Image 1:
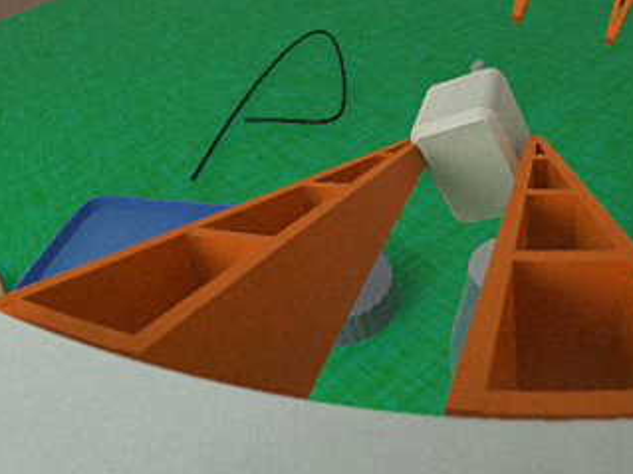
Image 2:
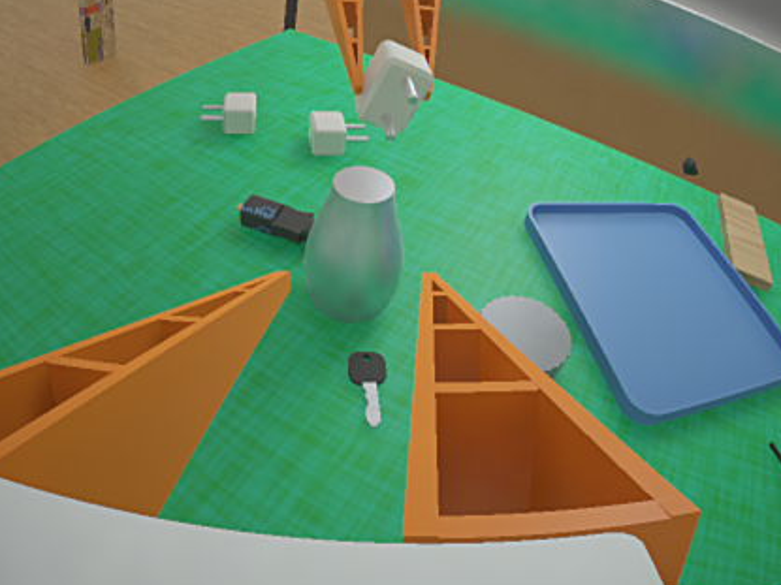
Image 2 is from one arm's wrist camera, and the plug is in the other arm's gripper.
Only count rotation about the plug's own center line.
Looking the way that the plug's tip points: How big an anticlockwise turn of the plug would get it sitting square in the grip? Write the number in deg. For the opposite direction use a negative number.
-19
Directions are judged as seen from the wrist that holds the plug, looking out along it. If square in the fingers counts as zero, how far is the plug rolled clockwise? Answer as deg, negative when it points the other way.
-19
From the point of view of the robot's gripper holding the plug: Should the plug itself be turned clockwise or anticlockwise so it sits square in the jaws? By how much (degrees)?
Clockwise, 19°
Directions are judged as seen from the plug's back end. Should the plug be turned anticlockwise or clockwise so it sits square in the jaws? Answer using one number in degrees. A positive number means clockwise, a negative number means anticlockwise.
19
